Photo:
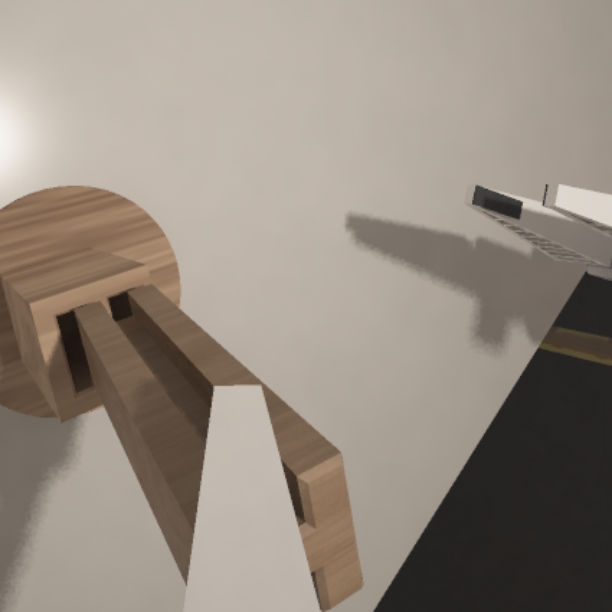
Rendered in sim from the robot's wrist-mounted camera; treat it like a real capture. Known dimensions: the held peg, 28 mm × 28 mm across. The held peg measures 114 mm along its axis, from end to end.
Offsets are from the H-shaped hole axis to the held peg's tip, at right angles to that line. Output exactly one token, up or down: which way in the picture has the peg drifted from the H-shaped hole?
up
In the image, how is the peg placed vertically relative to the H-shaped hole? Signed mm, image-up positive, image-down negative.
+3.6 mm
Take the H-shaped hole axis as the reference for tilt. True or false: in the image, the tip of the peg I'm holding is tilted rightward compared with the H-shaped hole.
True
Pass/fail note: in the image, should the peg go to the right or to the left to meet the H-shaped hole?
To the left
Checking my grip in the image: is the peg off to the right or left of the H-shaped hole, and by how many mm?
Right, 4.7 mm
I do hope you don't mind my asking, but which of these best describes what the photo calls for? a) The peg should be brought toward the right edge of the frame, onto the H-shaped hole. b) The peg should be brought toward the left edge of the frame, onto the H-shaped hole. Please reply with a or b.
b
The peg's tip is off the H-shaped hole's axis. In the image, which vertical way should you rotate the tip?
Down
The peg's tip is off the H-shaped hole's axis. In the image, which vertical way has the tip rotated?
Up
